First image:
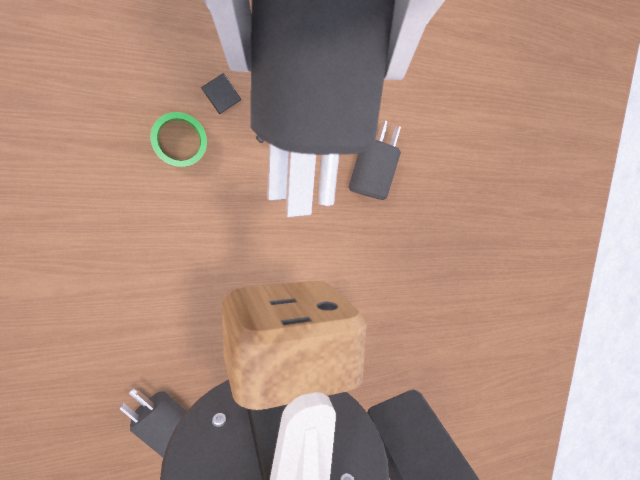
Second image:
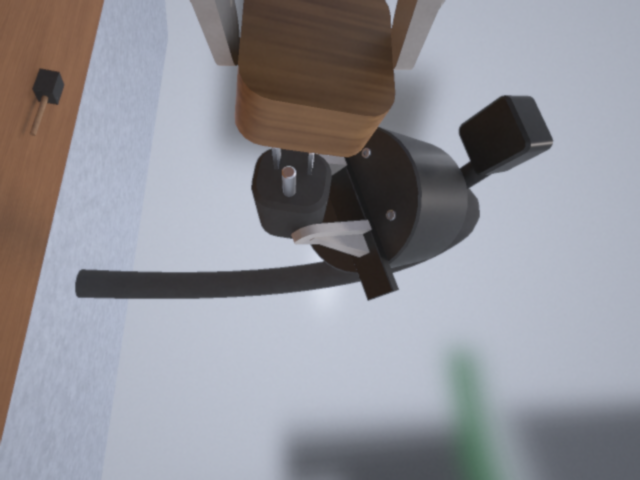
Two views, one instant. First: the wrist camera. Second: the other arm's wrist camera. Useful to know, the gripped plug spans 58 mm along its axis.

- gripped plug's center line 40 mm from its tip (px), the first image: (318, 34)
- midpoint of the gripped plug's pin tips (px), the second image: (291, 156)
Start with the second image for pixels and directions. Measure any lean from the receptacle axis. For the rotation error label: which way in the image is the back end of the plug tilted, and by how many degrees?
Right, 10°
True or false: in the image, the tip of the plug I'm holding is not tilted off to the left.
False
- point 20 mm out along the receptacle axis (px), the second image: (306, 145)
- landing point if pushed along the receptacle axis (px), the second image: (310, 105)
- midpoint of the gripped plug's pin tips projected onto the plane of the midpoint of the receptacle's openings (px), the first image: (303, 303)
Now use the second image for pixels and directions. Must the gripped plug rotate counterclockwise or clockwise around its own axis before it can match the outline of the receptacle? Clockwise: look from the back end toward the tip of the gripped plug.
clockwise
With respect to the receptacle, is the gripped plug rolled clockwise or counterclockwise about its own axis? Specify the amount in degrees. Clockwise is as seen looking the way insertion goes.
counterclockwise, 8 degrees
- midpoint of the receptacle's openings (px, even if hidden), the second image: (322, 107)
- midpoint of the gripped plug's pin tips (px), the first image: (305, 205)
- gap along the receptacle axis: 28 mm
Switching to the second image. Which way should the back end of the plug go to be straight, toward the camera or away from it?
Toward the camera, by 4°.
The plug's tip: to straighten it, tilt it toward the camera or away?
Away, by 4°.
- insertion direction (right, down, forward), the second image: [0.25, -0.28, -0.93]
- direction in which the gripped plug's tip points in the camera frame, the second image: [0.07, -0.27, -0.96]
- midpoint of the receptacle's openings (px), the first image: (307, 308)
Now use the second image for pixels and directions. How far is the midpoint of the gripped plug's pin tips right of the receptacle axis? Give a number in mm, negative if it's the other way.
-3
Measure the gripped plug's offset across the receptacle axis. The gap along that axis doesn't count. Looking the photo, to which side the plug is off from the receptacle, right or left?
Left
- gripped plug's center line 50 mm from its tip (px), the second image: (292, 208)
